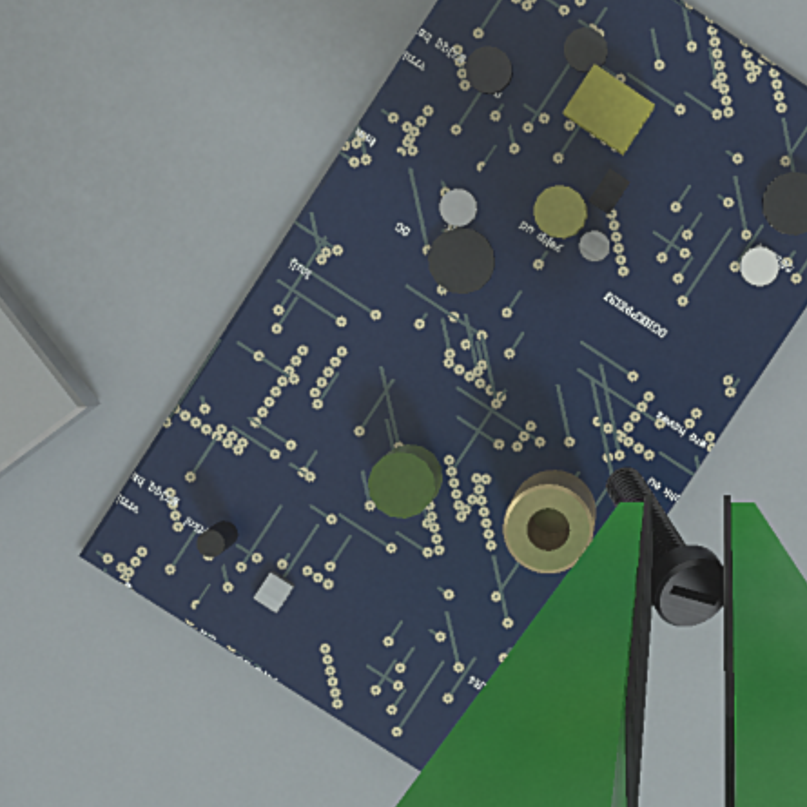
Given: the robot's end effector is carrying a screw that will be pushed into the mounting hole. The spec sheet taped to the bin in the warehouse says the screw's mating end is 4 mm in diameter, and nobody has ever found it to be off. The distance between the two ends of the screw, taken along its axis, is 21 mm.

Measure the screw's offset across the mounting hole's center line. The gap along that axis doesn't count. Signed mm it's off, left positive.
-8.2 mm
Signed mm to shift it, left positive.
8.2 mm
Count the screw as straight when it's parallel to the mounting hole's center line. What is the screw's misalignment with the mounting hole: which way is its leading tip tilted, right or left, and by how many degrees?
Left, 18 degrees
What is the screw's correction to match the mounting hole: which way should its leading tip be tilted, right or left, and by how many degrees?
Right, 18 degrees
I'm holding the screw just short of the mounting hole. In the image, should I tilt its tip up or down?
Down
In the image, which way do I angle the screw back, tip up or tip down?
Tip down
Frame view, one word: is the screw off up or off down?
up
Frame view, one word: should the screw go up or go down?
down
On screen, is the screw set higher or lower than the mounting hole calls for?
higher
